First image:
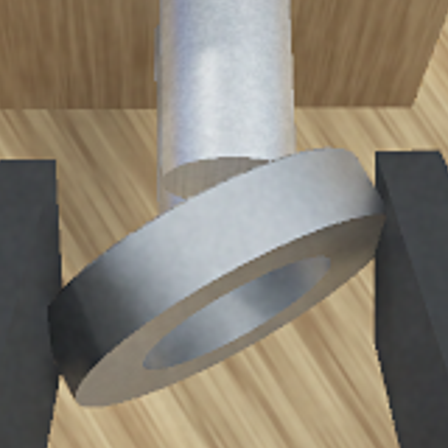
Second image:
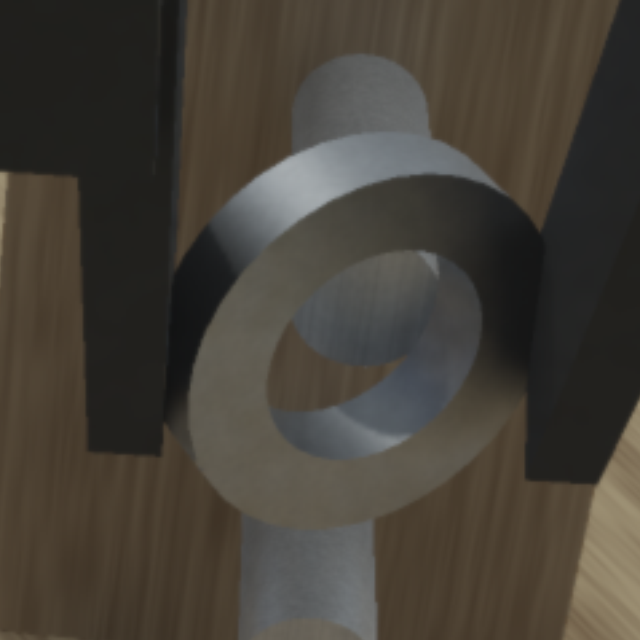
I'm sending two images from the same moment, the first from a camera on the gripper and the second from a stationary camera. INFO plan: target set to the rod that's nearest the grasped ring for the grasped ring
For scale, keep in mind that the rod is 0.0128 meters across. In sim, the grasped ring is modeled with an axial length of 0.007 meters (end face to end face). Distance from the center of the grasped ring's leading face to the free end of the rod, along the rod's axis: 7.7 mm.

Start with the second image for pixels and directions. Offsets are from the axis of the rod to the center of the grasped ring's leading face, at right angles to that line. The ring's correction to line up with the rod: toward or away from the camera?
Away
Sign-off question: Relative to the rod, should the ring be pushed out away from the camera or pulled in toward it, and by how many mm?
Out away from the camera, 3.7 mm
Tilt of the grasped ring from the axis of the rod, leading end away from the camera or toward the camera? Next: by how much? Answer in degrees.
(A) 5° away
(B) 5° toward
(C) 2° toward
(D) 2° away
B
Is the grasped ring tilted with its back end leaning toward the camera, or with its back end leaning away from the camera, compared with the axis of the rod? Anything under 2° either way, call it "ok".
away
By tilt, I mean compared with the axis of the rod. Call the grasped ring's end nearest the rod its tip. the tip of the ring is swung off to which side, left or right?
left
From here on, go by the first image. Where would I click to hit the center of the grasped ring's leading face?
(199, 247)
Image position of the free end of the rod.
(229, 181)
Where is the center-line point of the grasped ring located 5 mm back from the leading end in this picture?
(226, 293)
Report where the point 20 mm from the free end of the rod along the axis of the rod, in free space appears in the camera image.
(234, 387)
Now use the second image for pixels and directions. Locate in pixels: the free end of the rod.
(365, 301)
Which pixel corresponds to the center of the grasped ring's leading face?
(334, 310)
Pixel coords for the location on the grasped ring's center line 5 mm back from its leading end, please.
(363, 342)
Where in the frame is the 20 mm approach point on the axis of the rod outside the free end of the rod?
(368, 430)
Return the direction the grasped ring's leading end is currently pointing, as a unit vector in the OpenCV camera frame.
[-0.46, -0.51, 0.73]
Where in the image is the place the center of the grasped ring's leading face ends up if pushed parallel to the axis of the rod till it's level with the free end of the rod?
(333, 263)
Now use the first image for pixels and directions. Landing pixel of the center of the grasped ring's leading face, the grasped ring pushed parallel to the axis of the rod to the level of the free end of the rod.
(198, 169)
